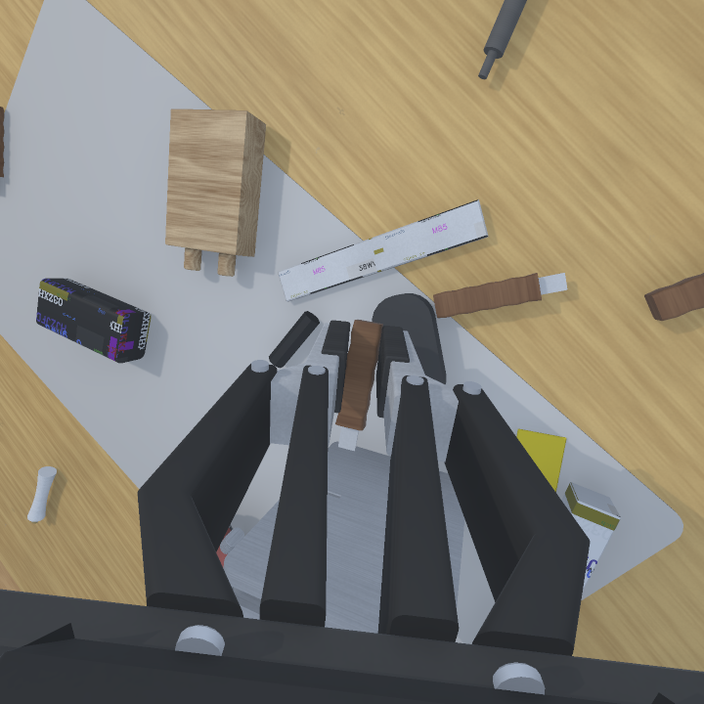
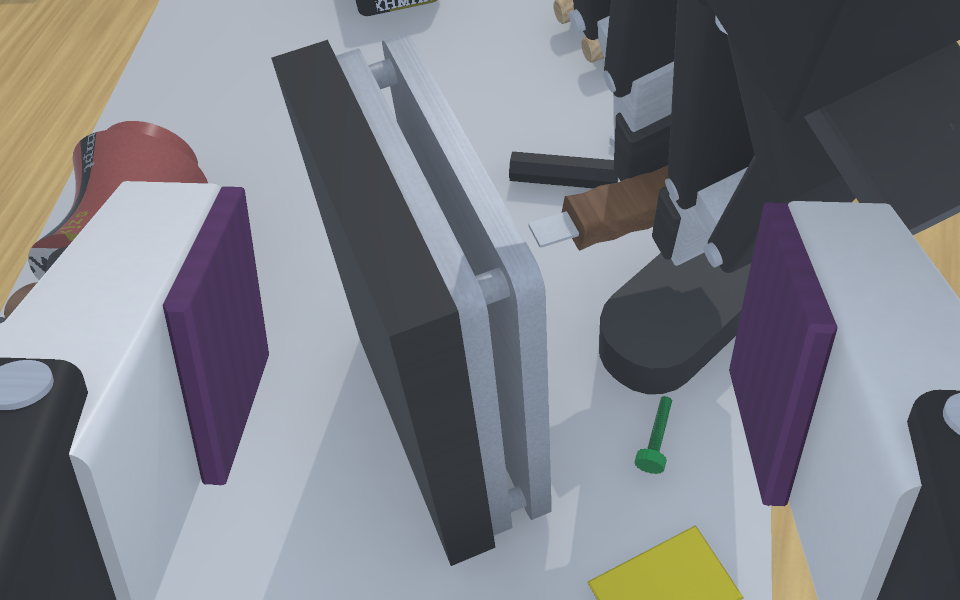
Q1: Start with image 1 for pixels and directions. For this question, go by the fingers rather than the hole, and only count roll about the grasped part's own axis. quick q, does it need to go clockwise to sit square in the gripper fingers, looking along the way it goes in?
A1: no
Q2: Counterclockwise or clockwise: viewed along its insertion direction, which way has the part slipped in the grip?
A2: It has slipped clockwise in the grip.
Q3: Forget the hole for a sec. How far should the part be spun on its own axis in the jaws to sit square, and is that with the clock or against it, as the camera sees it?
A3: 11.6 degrees against the clock
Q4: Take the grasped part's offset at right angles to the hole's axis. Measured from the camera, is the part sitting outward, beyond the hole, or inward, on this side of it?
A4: Outward
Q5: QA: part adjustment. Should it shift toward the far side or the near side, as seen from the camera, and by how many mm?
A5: Near side, 3.8 mm
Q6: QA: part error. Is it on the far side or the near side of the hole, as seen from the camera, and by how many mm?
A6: Far side, 3.8 mm
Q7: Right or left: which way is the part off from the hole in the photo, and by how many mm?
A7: Right, 3.1 mm
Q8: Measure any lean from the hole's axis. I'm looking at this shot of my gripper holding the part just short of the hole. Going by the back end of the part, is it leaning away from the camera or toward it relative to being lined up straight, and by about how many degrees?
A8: Away from the camera, 5.3°
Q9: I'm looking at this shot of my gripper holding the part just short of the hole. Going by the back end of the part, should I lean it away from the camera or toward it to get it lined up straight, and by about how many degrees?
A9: Toward the camera, 5.3°
